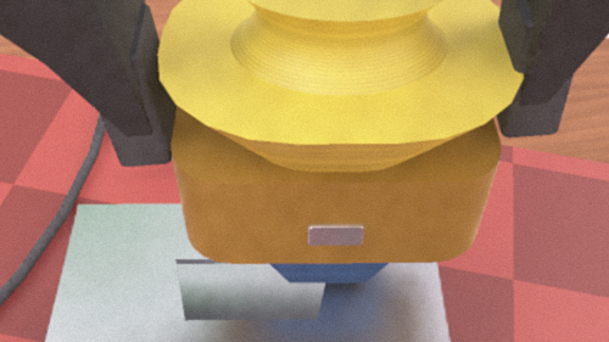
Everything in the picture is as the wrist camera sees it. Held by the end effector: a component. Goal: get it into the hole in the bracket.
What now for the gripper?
Move the component 17 mm to the left and 4 mm nearer to the camera. Then guide it straight in.

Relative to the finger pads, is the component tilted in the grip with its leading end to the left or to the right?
left
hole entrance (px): (252, 288)
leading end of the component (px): (326, 267)
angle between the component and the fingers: 5°
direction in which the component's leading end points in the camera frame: [0.00, 0.60, 0.80]
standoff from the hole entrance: 2 mm
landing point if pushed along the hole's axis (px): (326, 271)
